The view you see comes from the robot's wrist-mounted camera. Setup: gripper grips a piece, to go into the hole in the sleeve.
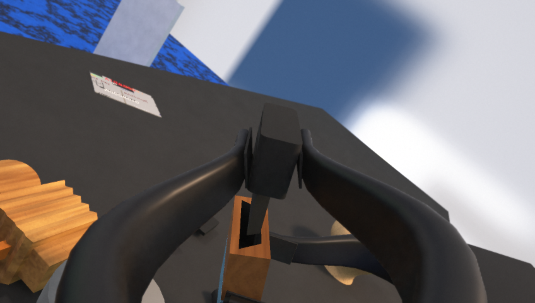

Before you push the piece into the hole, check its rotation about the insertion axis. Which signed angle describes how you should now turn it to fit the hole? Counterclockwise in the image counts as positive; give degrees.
+3°
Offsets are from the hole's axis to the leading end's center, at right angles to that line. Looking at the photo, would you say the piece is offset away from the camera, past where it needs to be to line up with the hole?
No
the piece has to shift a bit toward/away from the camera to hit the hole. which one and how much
away, 4.3 mm
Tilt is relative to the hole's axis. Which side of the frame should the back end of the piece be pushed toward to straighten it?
Left
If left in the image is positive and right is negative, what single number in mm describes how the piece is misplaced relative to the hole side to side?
-1.2 mm
